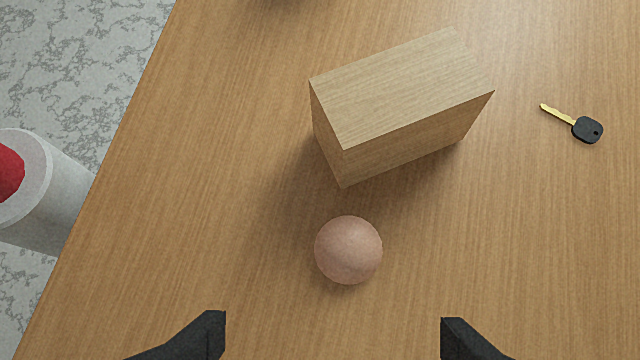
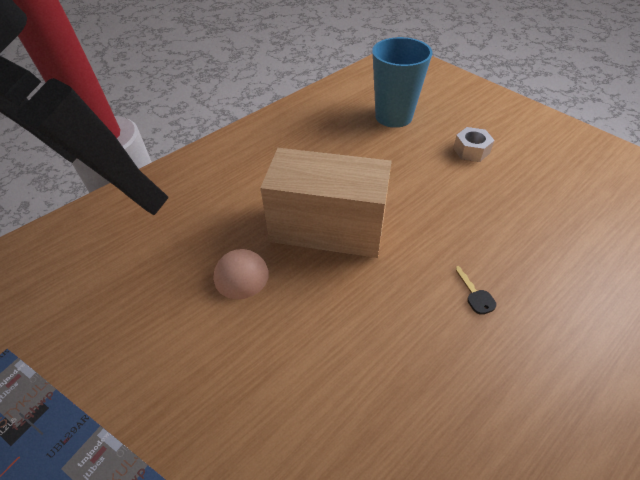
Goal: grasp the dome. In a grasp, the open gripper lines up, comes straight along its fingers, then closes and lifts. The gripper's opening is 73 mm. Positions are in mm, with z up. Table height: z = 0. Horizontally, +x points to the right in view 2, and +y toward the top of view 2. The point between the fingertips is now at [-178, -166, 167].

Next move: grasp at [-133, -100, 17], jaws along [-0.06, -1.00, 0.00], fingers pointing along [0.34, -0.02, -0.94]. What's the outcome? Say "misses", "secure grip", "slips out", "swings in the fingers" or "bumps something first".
bumps something first
